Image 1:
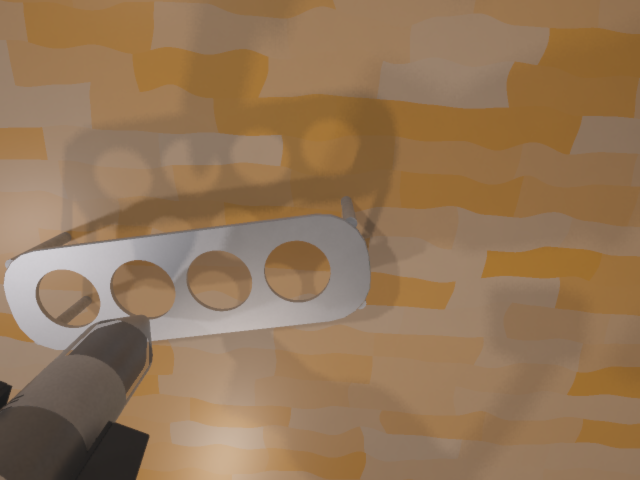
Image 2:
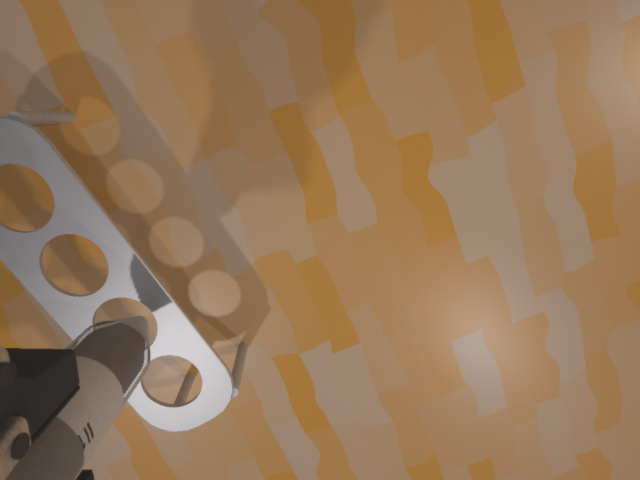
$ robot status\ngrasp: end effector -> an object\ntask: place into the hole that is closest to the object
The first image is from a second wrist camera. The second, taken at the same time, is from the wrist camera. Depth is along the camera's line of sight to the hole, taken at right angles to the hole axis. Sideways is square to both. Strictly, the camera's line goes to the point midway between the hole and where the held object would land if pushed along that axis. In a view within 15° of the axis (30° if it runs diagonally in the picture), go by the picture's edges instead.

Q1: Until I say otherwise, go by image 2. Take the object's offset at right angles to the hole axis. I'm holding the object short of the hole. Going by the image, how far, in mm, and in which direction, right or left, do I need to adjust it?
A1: 4 mm, left
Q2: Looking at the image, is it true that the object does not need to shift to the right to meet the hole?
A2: Yes
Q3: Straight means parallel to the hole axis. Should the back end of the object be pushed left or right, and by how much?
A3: Right, 2°
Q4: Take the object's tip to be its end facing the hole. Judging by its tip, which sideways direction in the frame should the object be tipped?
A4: Left
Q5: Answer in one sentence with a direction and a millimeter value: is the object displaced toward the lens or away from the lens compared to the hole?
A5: It is displaced 9 mm toward the lens.
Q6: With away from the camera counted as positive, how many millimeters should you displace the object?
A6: 9 mm
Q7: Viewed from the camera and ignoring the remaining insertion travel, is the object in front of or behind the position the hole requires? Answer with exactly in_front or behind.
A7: in_front
